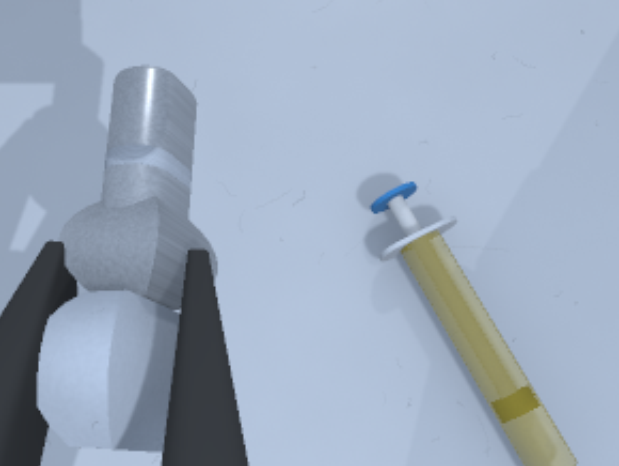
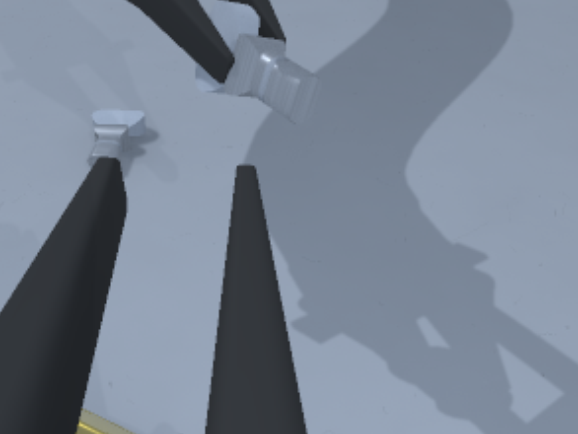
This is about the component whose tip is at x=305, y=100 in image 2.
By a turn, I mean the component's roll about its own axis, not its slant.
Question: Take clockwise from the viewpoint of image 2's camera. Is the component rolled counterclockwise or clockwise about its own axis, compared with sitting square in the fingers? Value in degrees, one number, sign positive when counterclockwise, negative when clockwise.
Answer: -23
